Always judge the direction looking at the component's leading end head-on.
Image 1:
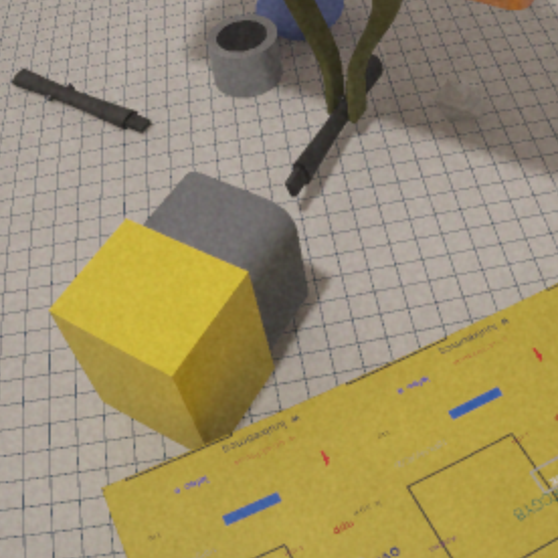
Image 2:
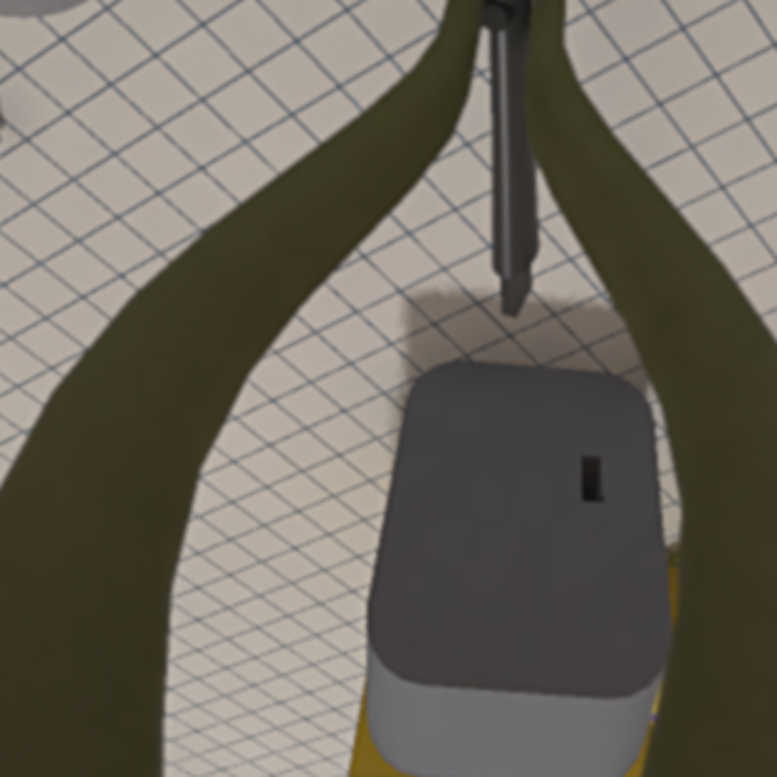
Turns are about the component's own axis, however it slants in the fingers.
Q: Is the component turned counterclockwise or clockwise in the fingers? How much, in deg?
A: 18.3° counterclockwise
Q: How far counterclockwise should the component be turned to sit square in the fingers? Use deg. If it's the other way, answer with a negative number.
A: -18.3
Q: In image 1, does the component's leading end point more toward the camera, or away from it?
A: Toward
